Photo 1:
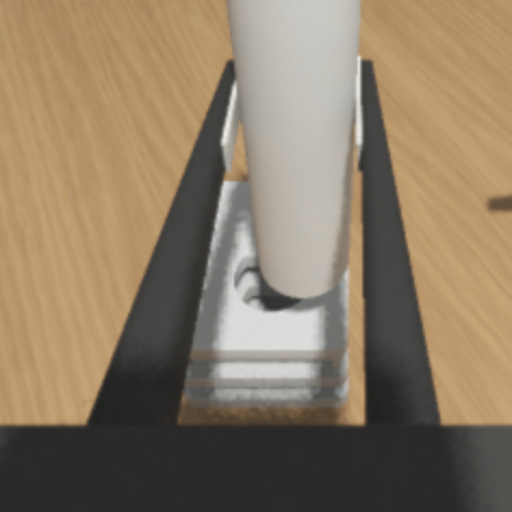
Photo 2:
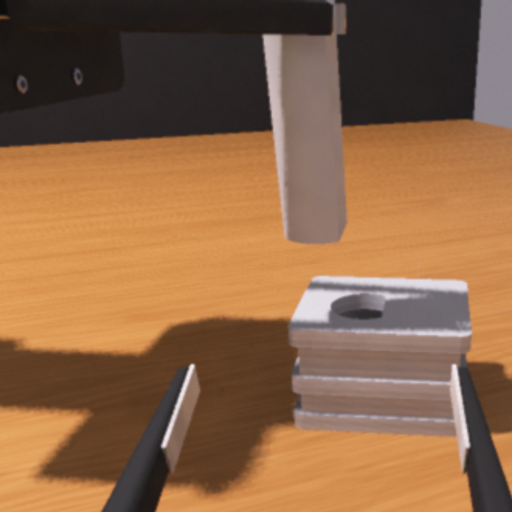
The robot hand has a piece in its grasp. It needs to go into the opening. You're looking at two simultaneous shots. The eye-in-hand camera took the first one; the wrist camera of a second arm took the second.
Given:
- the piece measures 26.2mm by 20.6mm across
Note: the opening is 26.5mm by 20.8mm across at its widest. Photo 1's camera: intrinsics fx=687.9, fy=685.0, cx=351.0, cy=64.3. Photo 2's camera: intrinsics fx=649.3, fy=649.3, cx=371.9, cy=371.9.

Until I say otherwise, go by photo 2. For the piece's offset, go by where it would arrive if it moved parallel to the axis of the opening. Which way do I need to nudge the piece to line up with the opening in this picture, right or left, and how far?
Right, 15 mm

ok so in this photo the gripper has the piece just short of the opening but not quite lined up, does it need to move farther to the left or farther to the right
farther to the right

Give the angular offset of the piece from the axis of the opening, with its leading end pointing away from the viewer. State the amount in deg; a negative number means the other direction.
1

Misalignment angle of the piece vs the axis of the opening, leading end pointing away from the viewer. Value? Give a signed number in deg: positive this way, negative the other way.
1

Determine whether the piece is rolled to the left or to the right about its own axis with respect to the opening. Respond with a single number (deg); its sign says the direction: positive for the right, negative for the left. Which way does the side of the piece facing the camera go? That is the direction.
0

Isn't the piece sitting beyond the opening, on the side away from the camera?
No

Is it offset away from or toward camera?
Toward

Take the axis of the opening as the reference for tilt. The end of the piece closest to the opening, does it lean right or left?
It leans right.
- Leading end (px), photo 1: (304, 256)
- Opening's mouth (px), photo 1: (273, 275)
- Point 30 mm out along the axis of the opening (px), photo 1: (266, 222)
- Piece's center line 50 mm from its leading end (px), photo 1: (299, 144)
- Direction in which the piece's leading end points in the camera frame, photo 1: [-0.03, 0.73, 0.68]
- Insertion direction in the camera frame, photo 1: [0.00, 0.75, 0.66]
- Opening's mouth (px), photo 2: (364, 305)
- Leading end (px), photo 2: (322, 232)
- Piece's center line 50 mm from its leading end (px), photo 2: (309, 75)
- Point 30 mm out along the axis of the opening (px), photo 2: (363, 229)
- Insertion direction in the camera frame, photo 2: [0.00, 0.88, 0.47]
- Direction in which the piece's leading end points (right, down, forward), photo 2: [0.04, 0.87, 0.49]
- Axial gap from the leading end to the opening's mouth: 32 mm
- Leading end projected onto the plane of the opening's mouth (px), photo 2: (325, 317)
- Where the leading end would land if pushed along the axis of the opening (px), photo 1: (308, 312)

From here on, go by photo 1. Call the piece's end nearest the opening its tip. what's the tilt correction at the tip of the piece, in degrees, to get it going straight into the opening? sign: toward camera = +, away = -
+2°
